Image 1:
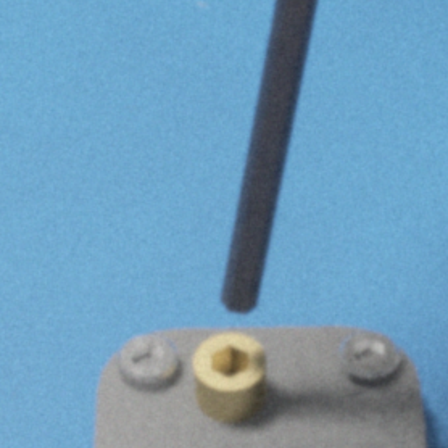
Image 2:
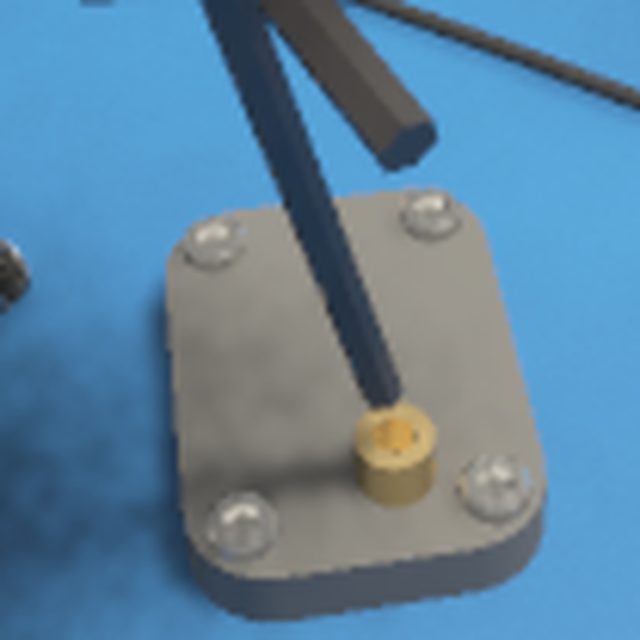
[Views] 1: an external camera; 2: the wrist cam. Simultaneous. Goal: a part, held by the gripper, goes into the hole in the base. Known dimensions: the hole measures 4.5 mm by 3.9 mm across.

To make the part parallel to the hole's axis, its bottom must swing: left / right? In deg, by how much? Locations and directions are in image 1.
Right, 10.1°

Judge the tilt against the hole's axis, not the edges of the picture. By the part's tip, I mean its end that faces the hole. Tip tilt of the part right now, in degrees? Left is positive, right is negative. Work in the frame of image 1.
+10.1°

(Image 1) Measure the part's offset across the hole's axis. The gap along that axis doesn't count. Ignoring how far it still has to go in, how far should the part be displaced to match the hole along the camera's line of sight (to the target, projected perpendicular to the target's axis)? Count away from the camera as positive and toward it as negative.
-1 mm

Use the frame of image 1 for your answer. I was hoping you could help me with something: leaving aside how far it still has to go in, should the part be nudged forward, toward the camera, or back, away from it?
forward

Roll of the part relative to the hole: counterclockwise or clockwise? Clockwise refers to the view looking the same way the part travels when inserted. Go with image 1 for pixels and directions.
Counterclockwise

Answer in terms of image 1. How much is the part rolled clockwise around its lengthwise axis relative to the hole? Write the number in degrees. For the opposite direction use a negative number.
-22.9

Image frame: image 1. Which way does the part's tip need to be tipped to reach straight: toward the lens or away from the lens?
Away from the lens, by 13.1°.
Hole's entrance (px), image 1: (230, 361)
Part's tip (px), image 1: (238, 305)
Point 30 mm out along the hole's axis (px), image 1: (223, 161)
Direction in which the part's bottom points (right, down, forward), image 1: [-0.18, 0.80, 0.57]
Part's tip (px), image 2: (382, 393)
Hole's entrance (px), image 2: (394, 435)
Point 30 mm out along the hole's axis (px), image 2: (383, 209)
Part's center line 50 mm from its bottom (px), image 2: (267, 98)
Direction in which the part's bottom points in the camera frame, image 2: [0.16, 0.64, 0.75]
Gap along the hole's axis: 8 mm
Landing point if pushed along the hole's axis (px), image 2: (385, 447)
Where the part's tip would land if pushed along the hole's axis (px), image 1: (239, 352)

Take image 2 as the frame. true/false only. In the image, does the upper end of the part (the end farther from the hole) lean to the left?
true
